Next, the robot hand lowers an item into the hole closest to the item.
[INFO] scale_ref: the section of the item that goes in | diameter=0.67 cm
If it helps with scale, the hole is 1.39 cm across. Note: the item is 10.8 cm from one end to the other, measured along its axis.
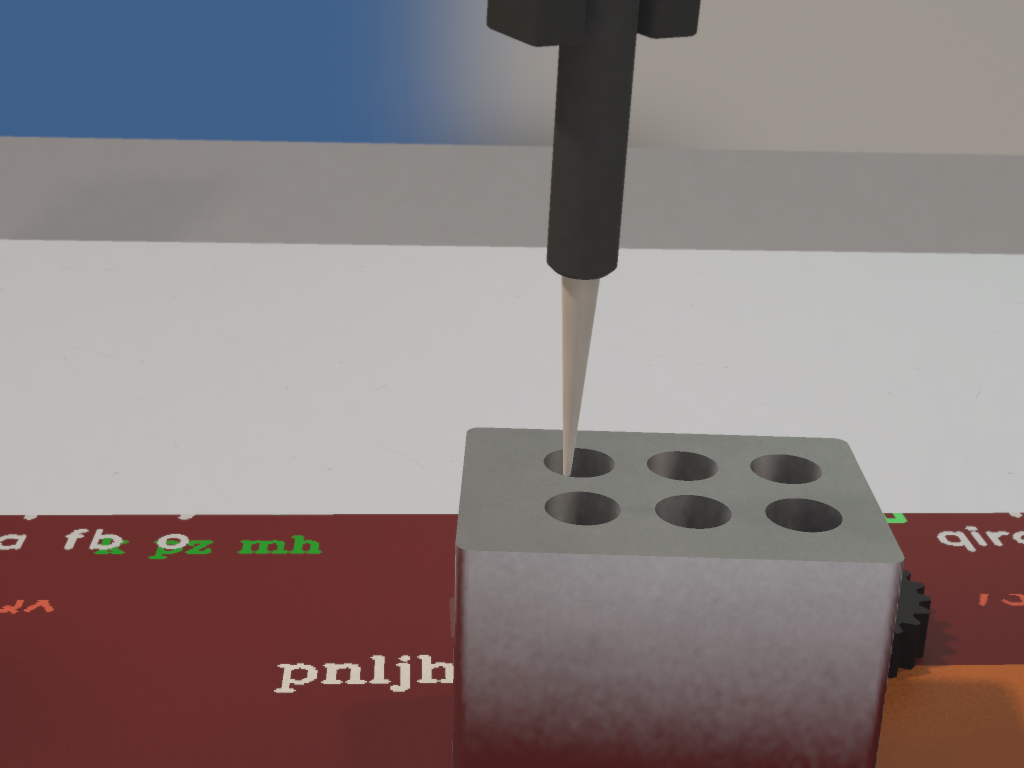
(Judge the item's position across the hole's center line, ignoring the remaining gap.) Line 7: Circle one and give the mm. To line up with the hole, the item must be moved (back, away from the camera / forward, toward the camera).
Back, away from the camera, 1.8 mm
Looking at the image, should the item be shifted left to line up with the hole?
No
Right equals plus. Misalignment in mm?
-3.1 mm
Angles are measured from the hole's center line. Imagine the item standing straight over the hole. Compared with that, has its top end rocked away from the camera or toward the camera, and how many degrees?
Toward the camera, 7 degrees.
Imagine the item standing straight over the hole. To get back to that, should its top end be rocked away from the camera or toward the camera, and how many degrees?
Away from the camera, 7 degrees.
